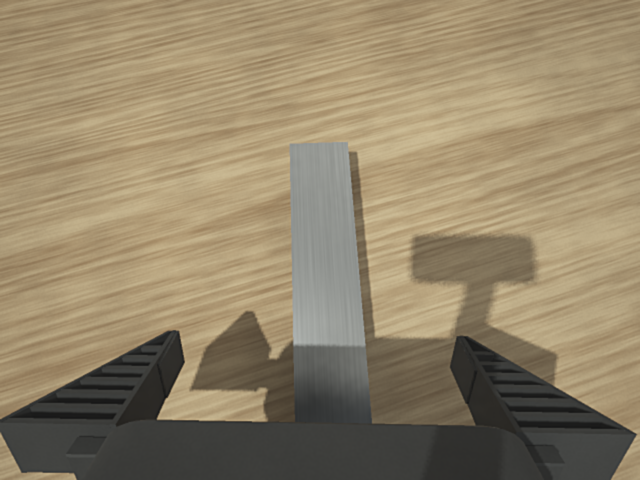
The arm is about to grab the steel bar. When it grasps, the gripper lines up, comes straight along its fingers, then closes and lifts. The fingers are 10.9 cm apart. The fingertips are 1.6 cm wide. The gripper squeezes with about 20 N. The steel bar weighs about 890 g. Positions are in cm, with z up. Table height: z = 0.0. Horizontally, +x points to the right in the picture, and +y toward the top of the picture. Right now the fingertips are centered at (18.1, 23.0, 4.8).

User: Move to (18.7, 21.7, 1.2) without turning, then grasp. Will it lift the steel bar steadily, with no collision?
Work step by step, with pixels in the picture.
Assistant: Open fingertips: (218, 379) and (442, 384)
Their height above the table: 1.2 cm
Way in: clear.
The fingers overlap it by 2.0 cm from their tips.
Width at the pads: 3.5 cm
Once gripped, the pads press on it head-on.
Weight: about 890 g
Center of mass: (325, 278)
That's more twist than the pads can resist.
Answer: No.

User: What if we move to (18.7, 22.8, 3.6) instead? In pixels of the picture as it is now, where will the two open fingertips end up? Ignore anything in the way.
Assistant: (206, 353) and (458, 358)

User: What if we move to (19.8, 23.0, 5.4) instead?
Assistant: (219, 345) and (501, 350)

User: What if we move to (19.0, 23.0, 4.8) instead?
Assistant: (203, 346) and (474, 351)

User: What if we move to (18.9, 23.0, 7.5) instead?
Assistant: (176, 341) and (504, 347)

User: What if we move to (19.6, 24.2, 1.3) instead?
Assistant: (239, 325) and (453, 329)

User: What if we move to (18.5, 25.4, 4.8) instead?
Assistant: (198, 288) and (454, 293)
